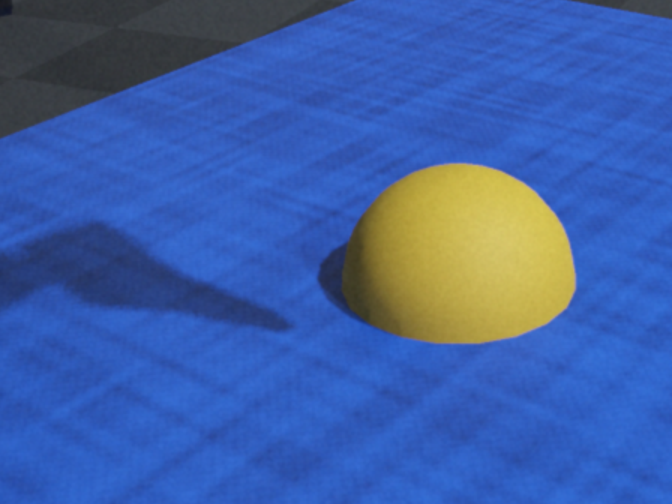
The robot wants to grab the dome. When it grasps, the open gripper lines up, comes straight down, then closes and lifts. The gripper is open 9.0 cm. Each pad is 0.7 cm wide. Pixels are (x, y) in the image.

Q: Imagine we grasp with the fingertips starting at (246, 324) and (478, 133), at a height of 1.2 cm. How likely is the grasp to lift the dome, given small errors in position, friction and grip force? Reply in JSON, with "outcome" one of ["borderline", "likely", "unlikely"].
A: {"outcome": "unlikely"}
